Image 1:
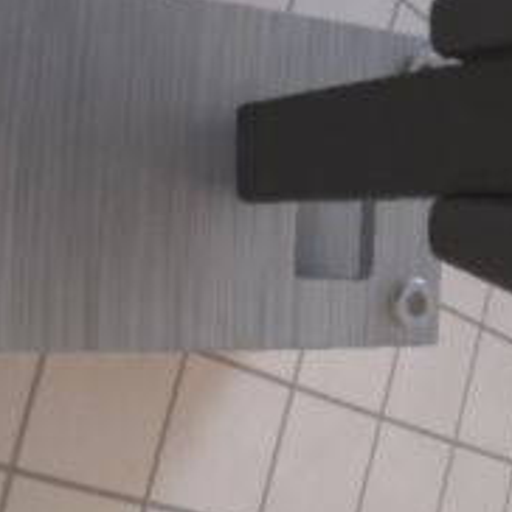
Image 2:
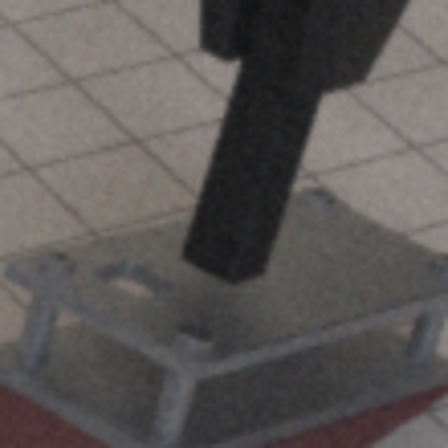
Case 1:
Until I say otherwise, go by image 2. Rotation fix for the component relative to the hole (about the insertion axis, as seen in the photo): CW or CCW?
CW

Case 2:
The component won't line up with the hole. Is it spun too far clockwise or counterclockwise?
It's spun 3° too far counterclockwise.

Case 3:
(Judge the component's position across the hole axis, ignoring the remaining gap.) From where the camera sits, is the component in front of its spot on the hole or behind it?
behind

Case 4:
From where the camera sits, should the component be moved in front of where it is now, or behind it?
in front

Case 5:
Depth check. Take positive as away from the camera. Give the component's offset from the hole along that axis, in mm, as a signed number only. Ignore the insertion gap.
+4.7

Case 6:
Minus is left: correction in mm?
-12.7 mm

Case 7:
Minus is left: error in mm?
12.7 mm
